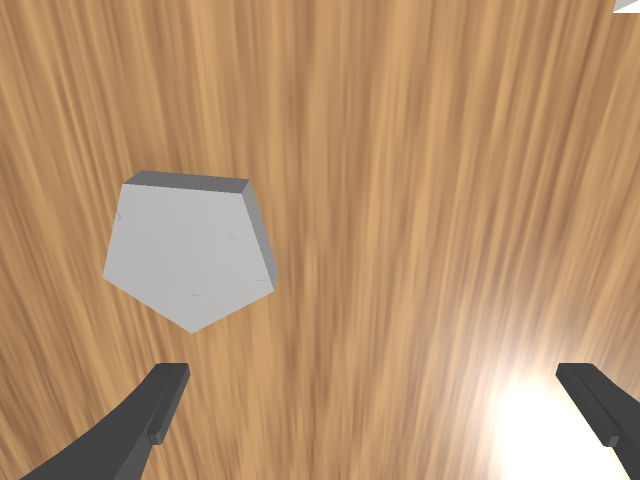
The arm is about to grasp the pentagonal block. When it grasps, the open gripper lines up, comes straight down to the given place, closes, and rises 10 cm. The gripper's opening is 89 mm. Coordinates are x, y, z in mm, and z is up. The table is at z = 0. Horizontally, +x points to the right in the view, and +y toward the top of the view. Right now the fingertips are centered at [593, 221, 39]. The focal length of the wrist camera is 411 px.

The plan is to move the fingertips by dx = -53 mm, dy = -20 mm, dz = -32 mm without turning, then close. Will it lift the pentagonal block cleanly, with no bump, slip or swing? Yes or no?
No

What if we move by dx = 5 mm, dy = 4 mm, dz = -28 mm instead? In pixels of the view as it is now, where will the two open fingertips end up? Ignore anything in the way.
[232, 291] and [528, 290]

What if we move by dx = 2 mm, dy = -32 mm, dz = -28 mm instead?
[231, 381] and [495, 381]

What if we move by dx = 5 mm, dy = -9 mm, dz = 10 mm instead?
[204, 428] and [592, 429]
